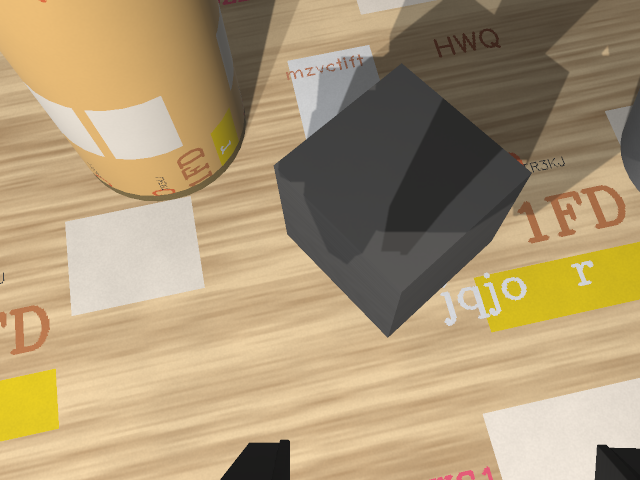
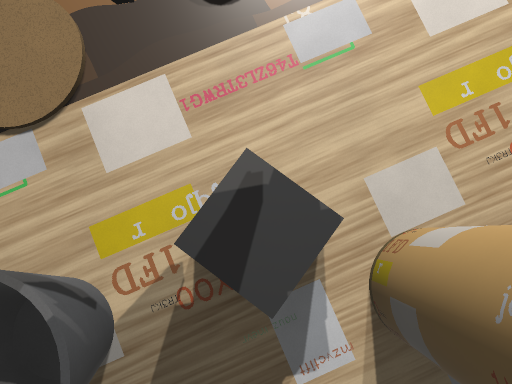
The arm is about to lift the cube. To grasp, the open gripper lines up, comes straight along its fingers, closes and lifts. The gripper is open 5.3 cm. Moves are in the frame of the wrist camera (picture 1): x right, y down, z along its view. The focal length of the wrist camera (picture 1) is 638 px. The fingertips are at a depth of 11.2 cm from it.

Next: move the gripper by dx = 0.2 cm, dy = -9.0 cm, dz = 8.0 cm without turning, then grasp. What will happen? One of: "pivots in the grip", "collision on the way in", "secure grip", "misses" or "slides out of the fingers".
misses

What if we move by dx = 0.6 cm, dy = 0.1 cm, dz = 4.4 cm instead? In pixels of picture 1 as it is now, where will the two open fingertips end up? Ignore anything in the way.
(322, 402) and (541, 405)

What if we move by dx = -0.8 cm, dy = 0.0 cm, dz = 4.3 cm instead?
(265, 398) and (484, 401)

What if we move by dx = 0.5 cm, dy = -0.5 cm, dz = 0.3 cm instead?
(315, 425) and (612, 429)

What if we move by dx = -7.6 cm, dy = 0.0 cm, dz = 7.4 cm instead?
(41, 371) and (221, 374)
